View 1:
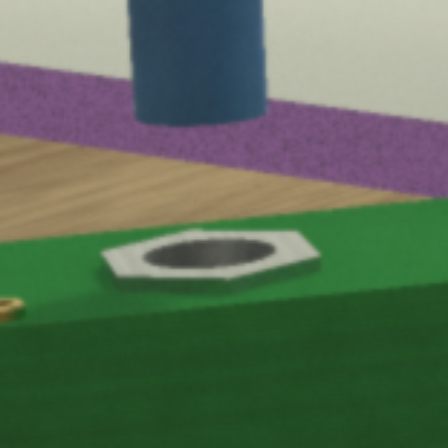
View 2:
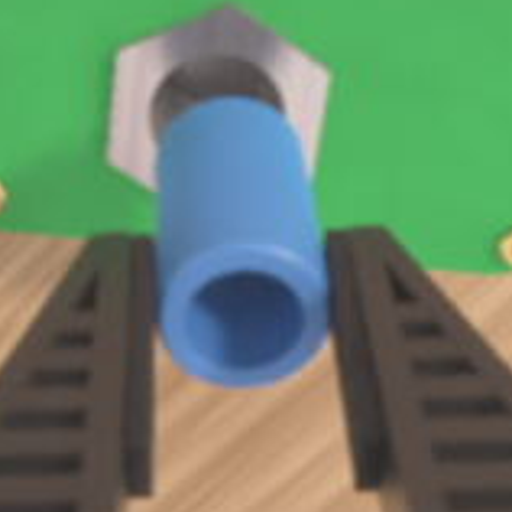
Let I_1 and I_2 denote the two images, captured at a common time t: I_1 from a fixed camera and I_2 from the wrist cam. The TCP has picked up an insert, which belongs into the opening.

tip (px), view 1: [201, 114]
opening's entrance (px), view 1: [209, 253]
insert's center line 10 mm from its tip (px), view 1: [196, 33]
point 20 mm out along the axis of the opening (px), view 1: [198, 94]
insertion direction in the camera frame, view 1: [0.06, 0.94, 0.35]
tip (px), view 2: [229, 165]
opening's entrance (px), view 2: [217, 118]
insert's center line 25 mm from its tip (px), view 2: [241, 292]
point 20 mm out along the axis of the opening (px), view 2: [221, 202]
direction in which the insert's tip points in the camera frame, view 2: [-0.05, -0.55, 0.83]
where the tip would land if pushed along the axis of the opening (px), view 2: [224, 96]
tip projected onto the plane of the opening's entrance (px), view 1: [209, 248]
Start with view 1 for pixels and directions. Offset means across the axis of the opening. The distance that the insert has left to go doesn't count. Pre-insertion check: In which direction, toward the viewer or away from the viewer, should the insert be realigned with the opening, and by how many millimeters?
Toward the viewer, 3 mm
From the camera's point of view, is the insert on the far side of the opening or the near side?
The far side
